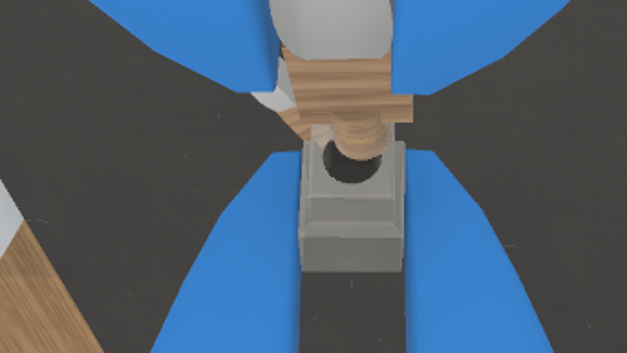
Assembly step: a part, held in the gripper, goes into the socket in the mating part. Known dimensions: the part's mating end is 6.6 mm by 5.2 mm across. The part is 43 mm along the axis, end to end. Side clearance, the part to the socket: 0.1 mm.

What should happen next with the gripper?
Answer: Swing the part's back end 5° right, pivoting on its tip. Move the part 1.3 mm left and 3.0 mm farther from the camera. Then slide it straight in.
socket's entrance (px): x=352, y=156
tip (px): x=362, y=134
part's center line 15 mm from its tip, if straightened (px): x=363, y=70
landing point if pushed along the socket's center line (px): x=362, y=178
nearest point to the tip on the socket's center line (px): x=351, y=111
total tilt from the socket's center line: 5°
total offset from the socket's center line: 3.2 mm
